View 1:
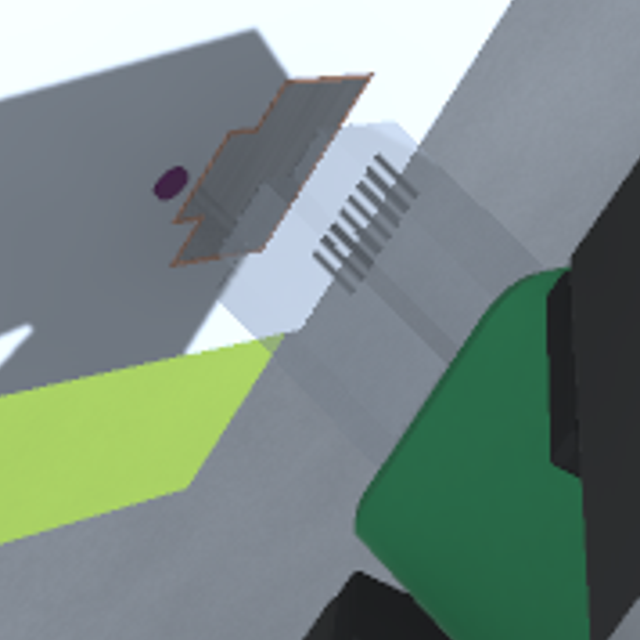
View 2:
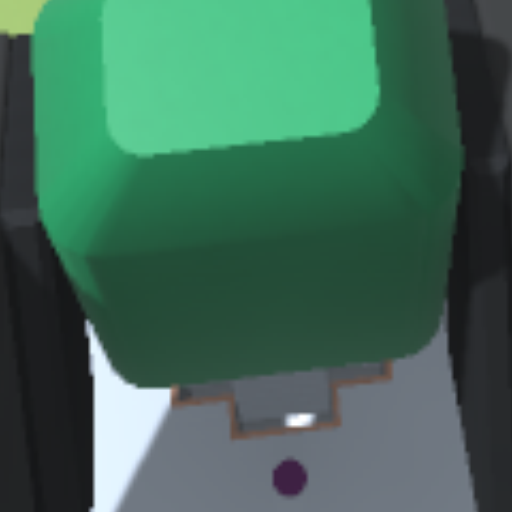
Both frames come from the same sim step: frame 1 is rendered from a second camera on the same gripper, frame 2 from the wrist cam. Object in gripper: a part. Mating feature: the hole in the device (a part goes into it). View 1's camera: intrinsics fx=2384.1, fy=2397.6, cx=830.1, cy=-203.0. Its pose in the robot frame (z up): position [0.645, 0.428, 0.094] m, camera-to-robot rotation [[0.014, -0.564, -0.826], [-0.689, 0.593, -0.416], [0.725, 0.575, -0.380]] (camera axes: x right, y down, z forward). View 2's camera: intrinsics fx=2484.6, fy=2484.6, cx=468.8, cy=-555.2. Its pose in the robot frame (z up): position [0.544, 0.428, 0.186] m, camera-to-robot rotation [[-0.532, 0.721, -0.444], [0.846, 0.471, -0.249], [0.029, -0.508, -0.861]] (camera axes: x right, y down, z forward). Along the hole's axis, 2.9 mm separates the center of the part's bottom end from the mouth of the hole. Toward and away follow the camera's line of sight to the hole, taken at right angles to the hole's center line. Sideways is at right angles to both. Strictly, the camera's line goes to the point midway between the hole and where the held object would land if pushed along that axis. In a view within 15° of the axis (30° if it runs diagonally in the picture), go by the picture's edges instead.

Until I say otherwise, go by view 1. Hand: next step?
It's lined up and straight, so slide it straight in.
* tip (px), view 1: (302, 204)
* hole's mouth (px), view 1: (273, 168)
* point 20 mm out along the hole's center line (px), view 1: (514, 409)
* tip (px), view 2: (277, 317)
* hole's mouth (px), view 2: (277, 323)
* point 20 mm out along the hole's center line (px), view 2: (263, 245)
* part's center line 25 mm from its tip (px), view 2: (262, 214)
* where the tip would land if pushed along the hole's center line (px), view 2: (279, 328)
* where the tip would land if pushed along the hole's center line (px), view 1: (269, 170)
